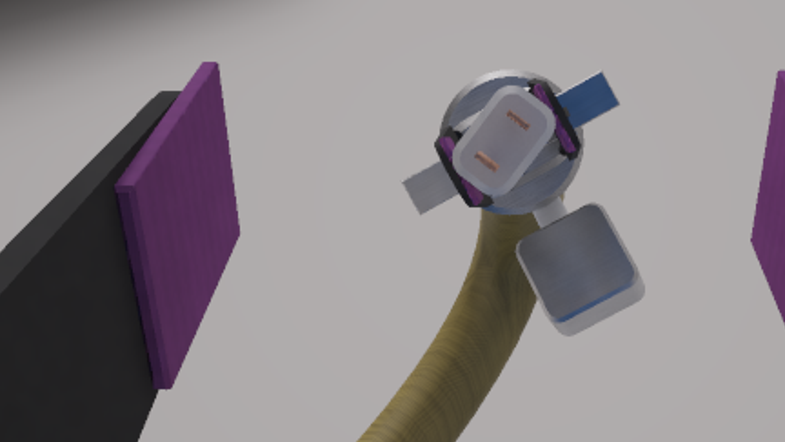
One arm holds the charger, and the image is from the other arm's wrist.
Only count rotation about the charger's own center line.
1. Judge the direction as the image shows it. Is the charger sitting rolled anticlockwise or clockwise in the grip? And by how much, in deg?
24 deg anticlockwise

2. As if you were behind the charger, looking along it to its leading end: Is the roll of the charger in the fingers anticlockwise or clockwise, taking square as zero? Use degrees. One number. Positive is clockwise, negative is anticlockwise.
24

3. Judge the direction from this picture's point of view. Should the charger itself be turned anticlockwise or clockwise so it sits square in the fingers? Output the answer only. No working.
Clockwise
